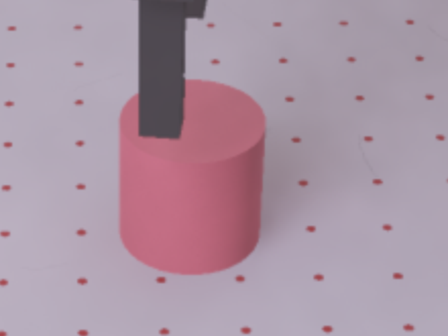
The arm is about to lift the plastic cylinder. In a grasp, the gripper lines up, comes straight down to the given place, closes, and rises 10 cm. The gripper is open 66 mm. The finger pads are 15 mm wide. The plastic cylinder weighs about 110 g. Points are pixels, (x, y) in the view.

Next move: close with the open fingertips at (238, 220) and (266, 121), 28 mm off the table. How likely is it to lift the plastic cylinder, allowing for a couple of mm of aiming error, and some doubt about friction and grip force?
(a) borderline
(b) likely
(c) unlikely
c
